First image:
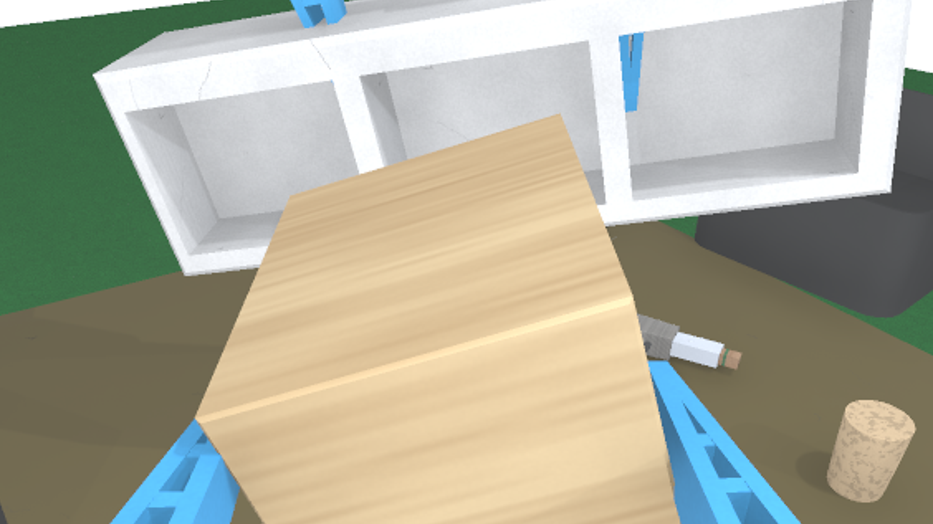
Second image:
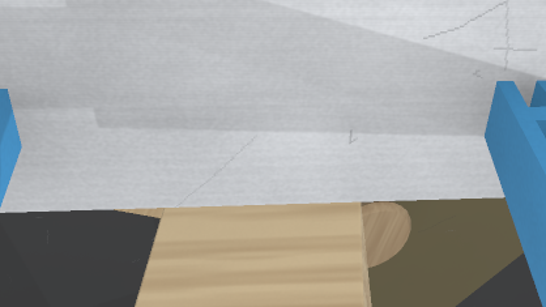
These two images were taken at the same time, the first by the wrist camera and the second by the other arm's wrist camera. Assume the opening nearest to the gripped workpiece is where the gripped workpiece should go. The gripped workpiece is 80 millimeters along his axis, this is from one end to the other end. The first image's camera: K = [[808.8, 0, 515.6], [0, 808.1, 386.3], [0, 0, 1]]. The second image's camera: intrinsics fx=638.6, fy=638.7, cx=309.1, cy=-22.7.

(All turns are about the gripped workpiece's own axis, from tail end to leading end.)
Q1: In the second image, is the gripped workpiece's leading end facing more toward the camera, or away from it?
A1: Toward
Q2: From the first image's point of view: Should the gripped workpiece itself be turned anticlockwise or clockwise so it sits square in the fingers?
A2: Clockwise
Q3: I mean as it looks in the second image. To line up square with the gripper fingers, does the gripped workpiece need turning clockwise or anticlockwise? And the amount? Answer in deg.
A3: 17 deg anticlockwise
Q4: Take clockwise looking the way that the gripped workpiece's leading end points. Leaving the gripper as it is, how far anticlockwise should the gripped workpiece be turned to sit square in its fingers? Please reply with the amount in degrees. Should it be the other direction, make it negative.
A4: -17
